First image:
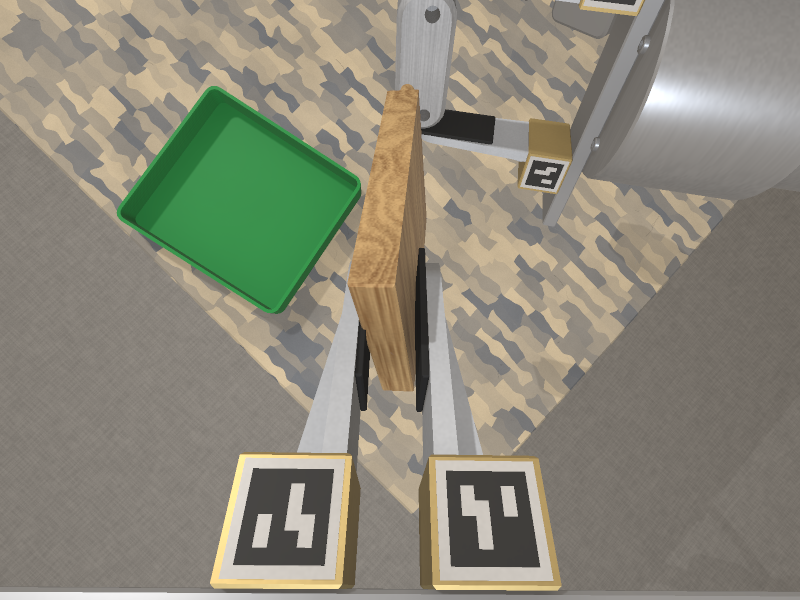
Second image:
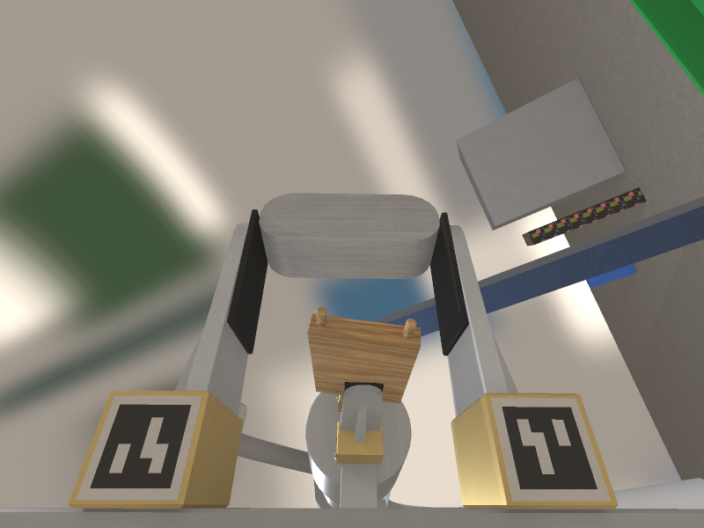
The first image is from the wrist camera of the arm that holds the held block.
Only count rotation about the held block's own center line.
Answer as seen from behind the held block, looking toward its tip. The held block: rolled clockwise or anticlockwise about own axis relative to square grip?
Anticlockwise
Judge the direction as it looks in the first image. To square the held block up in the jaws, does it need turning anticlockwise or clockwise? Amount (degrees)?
Clockwise, 7°
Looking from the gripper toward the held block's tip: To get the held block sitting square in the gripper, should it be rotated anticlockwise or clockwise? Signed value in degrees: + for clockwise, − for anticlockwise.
7
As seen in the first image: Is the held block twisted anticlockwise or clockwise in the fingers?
Anticlockwise
